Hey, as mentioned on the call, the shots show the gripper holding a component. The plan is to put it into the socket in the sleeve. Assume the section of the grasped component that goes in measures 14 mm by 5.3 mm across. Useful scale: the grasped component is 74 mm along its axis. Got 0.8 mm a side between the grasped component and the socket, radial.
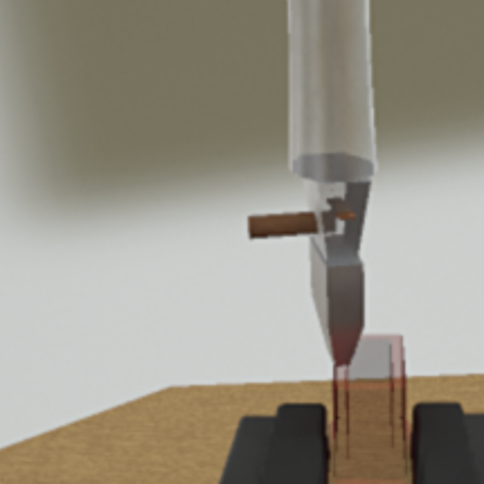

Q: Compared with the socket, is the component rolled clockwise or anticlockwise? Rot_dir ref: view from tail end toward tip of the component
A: Anticlockwise

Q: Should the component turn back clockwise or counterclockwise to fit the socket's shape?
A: clockwise

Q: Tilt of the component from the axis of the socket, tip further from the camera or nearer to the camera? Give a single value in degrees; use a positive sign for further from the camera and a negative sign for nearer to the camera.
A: 0

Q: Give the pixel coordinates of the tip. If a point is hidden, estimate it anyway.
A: [338, 358]

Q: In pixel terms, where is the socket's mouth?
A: [369, 359]

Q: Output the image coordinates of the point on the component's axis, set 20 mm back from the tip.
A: [334, 228]

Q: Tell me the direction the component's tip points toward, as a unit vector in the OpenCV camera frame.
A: [0.01, 0.88, 0.47]

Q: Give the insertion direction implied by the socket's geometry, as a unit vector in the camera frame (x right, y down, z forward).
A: [0.00, 0.88, 0.48]

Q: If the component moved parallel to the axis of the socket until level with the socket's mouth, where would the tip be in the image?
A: [338, 359]

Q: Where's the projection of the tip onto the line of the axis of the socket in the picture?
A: [369, 358]

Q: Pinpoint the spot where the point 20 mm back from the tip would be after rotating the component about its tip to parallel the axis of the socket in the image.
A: [335, 228]
